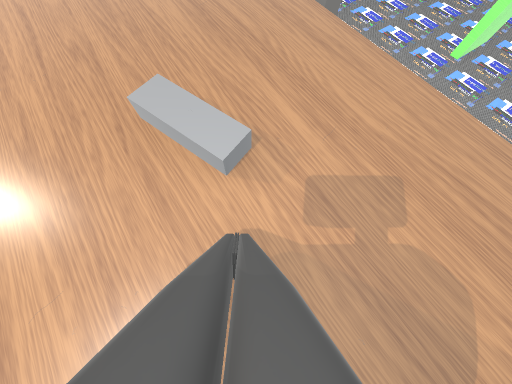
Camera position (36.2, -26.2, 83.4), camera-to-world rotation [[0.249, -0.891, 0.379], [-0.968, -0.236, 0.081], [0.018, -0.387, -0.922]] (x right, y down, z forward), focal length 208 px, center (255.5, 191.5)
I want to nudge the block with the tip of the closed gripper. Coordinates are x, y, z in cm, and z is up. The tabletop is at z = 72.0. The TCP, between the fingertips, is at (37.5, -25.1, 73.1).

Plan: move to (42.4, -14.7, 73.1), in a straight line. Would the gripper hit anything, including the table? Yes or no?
No
